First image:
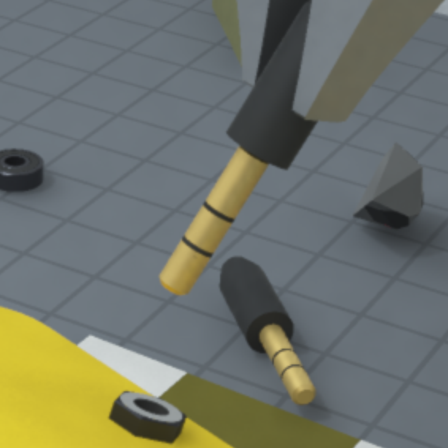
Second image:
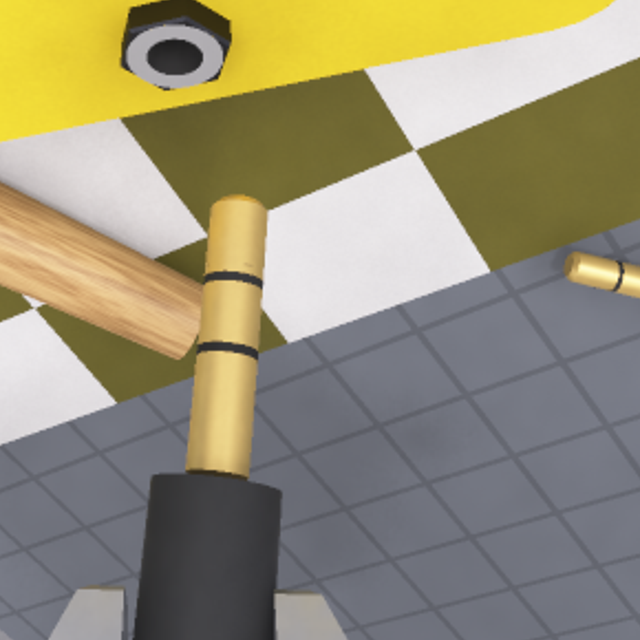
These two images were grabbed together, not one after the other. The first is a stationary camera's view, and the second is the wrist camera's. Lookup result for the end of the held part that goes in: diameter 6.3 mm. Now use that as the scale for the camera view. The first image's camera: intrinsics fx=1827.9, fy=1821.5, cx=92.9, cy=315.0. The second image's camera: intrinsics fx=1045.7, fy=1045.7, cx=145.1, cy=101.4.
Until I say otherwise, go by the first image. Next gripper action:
Tilt the held part's tail end 12 degrees left, pivoting on its tip. Move the held part 3.7 mm right and 6.6 mm towards the camera. Then guide it straight in.

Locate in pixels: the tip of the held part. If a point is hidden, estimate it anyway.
[171, 288]

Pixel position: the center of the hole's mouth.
[151, 407]

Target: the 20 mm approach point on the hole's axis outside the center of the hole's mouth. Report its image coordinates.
[186, 308]

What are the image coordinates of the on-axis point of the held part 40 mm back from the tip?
[286, 103]

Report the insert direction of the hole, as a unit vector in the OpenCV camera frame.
[-0.31, 0.91, 0.29]

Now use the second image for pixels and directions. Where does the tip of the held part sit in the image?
[240, 202]

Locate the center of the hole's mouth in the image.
[174, 57]

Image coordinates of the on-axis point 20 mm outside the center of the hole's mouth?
[172, 194]

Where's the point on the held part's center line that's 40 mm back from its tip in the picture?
[206, 596]

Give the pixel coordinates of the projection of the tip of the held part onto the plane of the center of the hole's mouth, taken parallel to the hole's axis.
[236, 60]

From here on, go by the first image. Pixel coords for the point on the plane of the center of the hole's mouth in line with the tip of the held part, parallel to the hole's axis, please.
[136, 389]

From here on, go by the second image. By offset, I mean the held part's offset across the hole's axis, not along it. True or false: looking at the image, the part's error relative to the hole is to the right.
True
